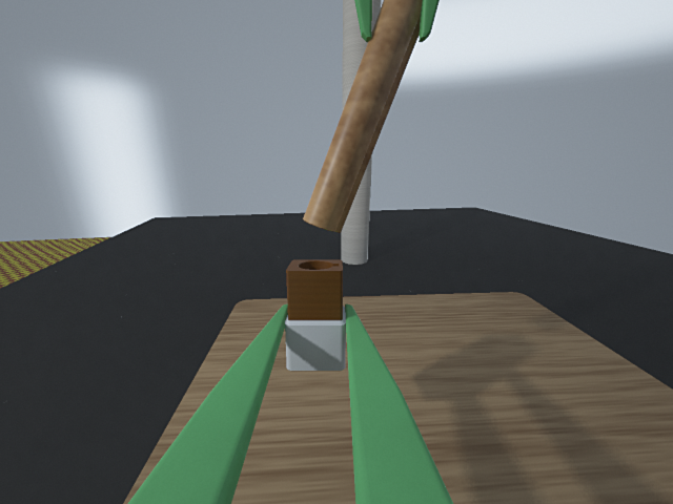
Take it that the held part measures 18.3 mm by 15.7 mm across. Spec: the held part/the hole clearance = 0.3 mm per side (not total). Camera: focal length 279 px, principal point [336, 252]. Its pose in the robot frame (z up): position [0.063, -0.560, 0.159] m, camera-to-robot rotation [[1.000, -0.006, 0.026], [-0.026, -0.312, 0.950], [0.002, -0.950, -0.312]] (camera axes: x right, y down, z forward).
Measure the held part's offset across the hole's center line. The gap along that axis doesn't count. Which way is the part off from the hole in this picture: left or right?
right
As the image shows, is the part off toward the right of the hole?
Yes
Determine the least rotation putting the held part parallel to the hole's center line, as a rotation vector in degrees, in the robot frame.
[1, -21, 2]
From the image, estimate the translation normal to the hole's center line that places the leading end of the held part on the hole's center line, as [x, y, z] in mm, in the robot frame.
[-1.7, -0.6, 0.1]
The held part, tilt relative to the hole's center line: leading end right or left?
left
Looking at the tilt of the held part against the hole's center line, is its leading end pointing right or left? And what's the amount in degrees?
21.4 degrees left
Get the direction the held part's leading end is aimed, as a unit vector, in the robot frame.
[-0.37, -0.11, -0.92]
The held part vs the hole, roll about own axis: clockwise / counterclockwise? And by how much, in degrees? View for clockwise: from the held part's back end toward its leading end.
17.0 degrees counterclockwise
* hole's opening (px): [315, 264]
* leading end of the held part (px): [319, 225]
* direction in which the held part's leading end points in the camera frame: [-0.36, 0.92, 0.17]
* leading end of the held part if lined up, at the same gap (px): [315, 225]
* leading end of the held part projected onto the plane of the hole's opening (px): [319, 264]
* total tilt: 21.4 degrees
